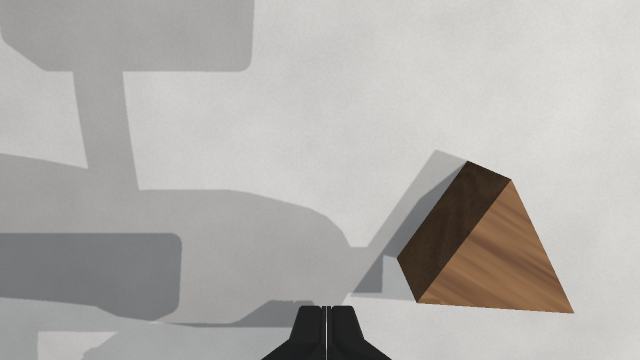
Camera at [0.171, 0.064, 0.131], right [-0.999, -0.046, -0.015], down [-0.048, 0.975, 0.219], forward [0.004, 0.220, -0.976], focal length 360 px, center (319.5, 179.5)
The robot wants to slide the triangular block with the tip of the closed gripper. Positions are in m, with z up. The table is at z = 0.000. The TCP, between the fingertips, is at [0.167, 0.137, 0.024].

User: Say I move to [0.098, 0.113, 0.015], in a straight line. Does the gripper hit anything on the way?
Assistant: Yes

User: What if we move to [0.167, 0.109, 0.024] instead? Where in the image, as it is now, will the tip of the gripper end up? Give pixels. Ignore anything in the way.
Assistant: [330, 244]

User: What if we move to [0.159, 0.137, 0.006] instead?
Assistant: [347, 294]
